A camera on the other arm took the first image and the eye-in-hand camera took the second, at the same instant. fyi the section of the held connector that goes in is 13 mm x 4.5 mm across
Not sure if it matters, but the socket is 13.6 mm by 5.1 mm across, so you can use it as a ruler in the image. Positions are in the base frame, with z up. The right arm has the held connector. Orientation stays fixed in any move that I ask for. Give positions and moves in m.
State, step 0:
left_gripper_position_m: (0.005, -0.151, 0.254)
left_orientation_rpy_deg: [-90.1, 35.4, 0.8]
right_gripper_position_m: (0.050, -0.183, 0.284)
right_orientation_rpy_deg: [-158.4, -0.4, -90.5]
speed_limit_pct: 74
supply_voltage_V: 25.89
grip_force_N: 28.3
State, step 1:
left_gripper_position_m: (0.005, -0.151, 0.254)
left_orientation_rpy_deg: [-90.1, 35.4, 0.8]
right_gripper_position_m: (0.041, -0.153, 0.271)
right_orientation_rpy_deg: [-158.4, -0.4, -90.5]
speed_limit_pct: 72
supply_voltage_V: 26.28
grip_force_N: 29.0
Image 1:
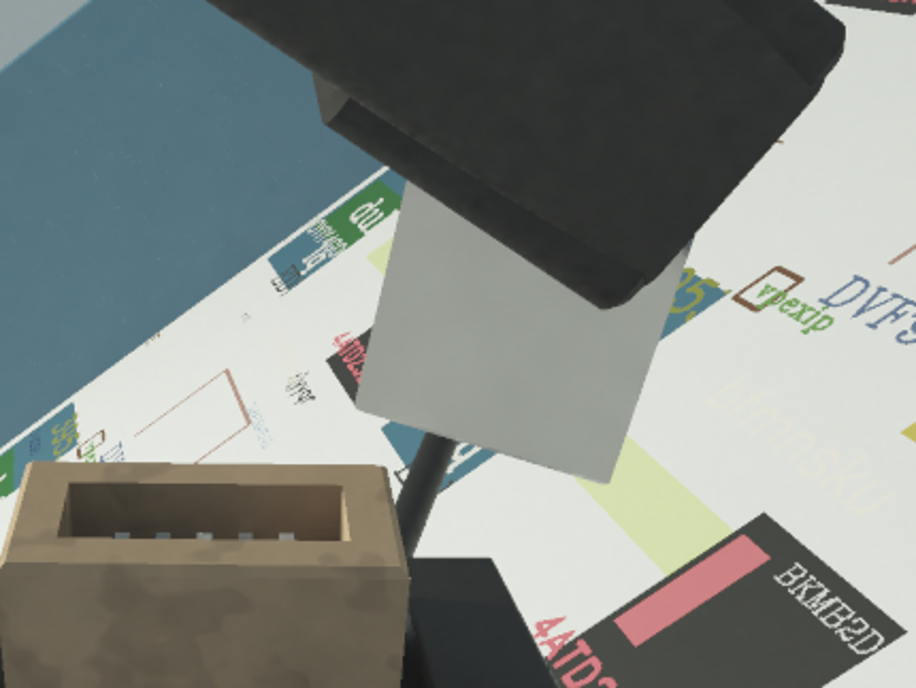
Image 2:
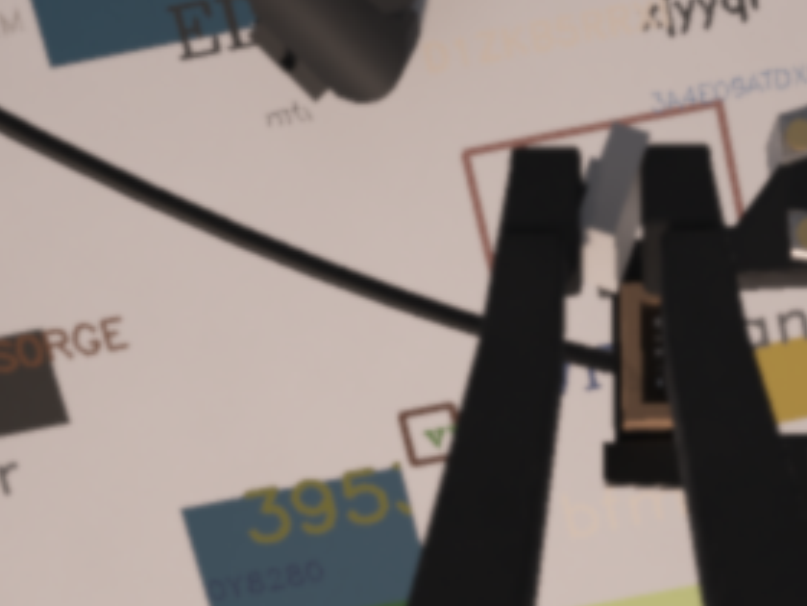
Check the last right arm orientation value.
[-158.4, -0.4, -90.5]
